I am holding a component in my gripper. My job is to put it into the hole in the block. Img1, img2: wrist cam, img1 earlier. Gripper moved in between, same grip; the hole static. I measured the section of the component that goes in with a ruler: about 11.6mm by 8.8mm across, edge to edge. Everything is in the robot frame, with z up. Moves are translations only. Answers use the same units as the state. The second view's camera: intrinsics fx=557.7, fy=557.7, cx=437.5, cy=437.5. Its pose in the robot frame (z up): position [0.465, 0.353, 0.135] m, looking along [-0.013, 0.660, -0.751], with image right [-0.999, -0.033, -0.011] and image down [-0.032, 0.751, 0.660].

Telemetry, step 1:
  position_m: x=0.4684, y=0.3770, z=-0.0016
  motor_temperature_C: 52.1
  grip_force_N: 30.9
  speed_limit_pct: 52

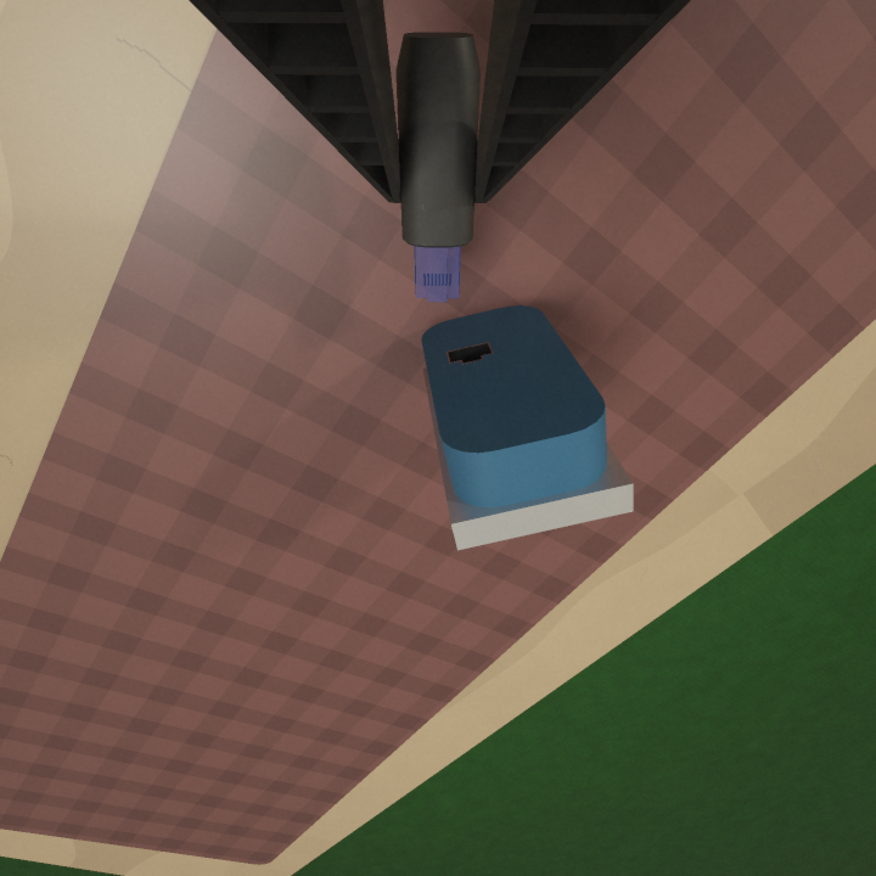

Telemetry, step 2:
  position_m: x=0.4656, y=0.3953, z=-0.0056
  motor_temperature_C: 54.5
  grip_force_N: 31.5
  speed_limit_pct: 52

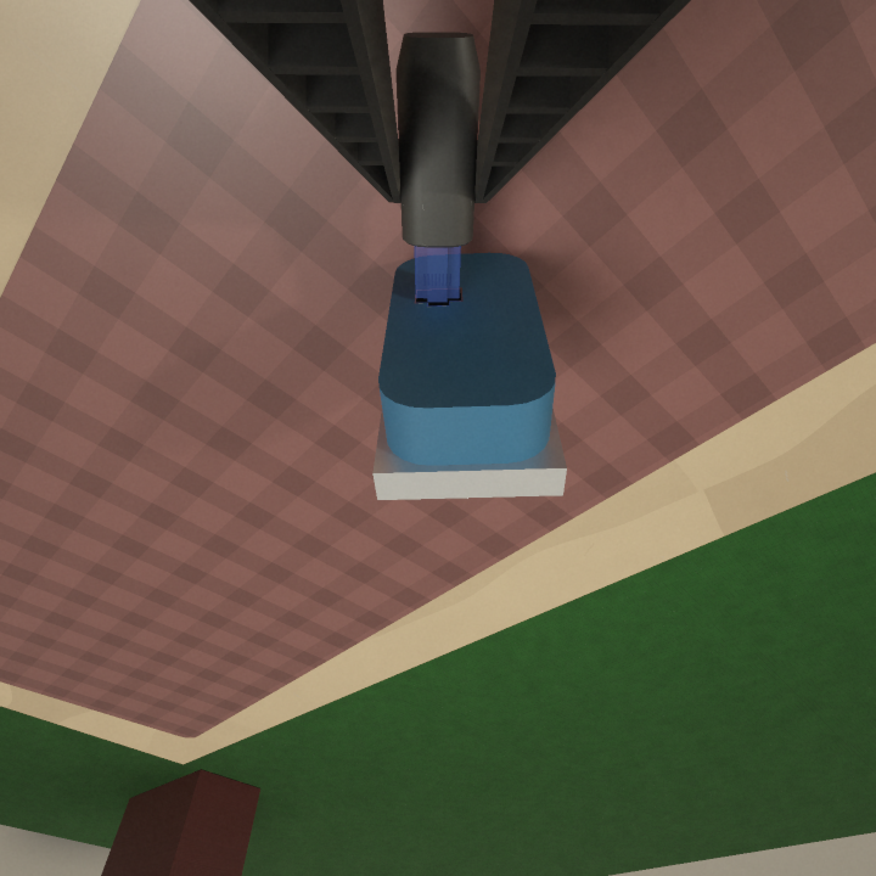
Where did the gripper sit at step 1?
x=0.4684, y=0.3770, z=-0.0016

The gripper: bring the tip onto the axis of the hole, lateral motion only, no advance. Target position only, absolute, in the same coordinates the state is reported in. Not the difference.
x=0.4652, y=0.3953, z=-0.0050
